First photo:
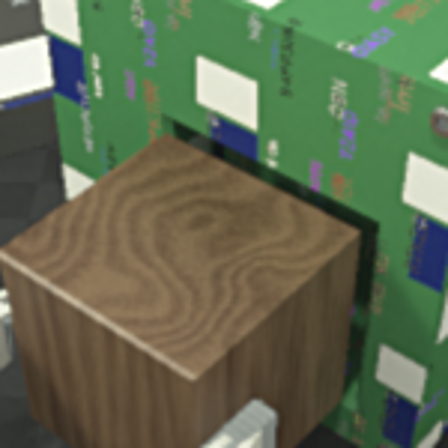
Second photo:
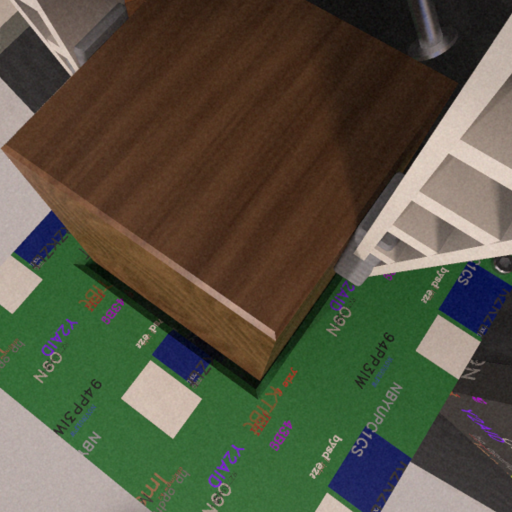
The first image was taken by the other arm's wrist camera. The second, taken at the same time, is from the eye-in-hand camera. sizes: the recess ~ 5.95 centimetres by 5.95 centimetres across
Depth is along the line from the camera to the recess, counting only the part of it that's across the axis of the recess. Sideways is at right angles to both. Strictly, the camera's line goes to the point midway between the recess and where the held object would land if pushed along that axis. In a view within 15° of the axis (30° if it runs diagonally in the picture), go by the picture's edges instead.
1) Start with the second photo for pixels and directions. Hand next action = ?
Move the gripped workpiece 1 mm left. Then push it straight in.
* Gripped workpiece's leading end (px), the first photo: (257, 267)
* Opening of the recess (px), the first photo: (262, 267)
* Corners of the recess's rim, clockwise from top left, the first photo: (167, 122), (374, 227), (351, 405), (176, 298)
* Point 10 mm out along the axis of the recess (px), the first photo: (236, 289)
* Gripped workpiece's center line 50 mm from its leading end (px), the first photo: (118, 386)
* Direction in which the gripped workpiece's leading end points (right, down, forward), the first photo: [0.66, -0.55, 0.51]
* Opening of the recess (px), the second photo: (230, 240)
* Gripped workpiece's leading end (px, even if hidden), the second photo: (235, 240)
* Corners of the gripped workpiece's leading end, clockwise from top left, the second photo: (215, 124), (369, 220), (259, 376), (98, 261)
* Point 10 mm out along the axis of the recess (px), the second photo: (230, 225)
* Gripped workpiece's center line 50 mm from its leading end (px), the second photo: (233, 132)
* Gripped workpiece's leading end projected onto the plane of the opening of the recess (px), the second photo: (235, 240)
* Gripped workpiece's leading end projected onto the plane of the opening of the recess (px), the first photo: (258, 267)
